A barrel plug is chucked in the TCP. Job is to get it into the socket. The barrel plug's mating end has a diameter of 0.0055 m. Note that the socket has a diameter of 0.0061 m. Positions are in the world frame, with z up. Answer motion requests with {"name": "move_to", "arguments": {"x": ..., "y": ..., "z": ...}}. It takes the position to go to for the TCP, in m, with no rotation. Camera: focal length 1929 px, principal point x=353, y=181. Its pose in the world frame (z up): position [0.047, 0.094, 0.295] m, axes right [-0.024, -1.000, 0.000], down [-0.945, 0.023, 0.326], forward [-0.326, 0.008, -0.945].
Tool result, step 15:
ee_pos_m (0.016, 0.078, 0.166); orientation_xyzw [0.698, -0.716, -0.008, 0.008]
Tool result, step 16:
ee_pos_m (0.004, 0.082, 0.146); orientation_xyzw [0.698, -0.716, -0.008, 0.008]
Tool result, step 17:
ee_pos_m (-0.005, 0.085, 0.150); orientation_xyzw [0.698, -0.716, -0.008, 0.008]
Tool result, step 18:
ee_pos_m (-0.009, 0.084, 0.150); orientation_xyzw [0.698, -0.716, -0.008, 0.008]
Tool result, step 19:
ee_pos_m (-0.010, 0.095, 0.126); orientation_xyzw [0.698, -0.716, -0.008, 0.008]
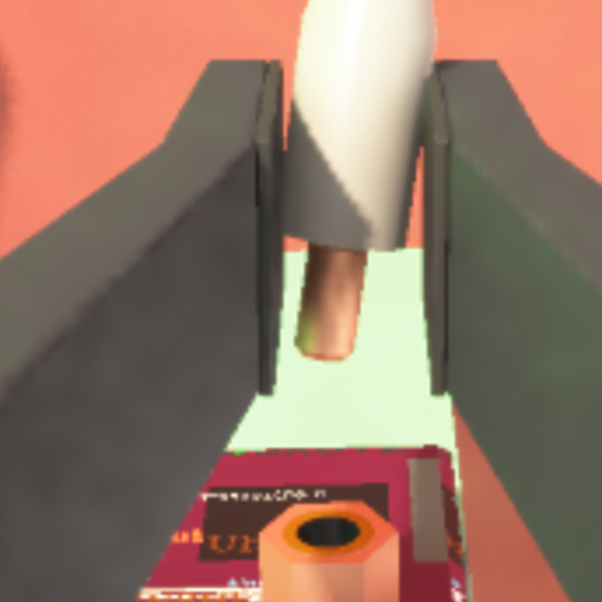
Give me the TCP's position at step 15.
(0.016, 0.078, 0.166)
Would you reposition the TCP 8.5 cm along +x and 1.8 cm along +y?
{"name": "move_to", "arguments": {"x": 0.075, "y": 0.113, "z": 0.126}}
